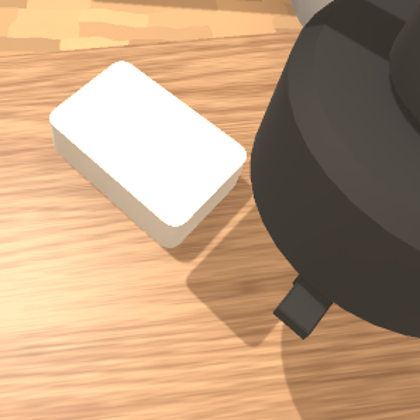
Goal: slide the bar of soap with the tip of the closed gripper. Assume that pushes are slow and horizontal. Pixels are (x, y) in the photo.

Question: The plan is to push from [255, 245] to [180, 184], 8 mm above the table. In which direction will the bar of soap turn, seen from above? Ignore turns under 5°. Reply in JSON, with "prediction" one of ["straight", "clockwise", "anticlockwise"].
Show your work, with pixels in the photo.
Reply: In the photo, it goes mostly left.
The center of mass is at [144, 148]. Projected to the push's height, it's at [143, 153].
The push's line passes through the center of mass.
Pushing left, through the center of mass, slides it with almost no turn.
Answer: {"prediction": "straight"}
